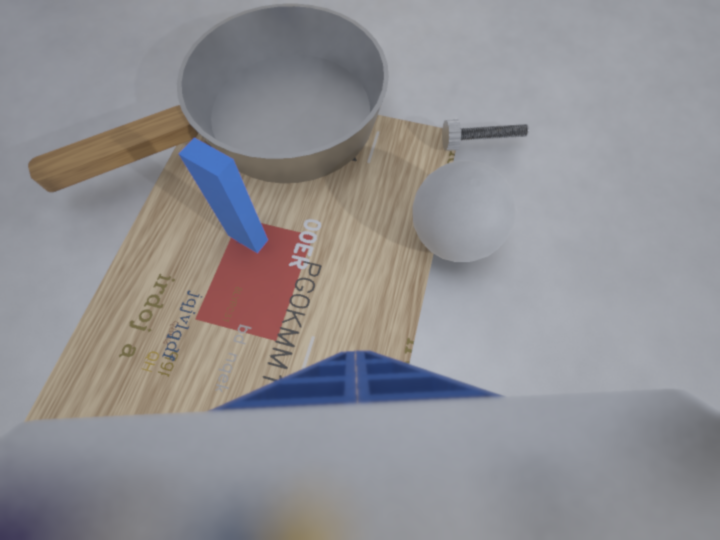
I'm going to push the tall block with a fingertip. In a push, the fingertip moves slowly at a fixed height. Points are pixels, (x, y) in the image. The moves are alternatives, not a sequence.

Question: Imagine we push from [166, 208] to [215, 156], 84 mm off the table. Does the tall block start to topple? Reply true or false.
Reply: true

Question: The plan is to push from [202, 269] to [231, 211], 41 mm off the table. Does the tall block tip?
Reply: Yes.

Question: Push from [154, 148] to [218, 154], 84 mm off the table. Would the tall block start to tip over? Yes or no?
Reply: Yes

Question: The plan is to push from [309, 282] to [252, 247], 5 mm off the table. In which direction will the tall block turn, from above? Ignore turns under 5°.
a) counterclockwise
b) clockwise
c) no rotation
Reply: b
